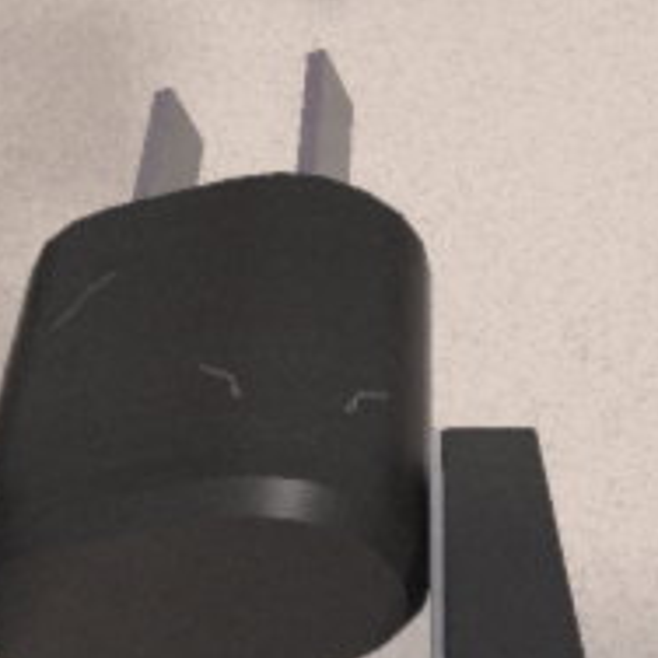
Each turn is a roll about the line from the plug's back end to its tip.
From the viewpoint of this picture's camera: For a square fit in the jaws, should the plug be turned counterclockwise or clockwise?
Clockwise
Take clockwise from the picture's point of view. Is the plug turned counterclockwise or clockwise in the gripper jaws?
Counterclockwise
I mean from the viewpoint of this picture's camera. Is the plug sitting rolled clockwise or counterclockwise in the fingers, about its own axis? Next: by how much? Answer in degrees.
Counterclockwise, 18°
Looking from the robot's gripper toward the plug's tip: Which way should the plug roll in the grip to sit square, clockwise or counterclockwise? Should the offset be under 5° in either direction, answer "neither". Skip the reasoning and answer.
Clockwise
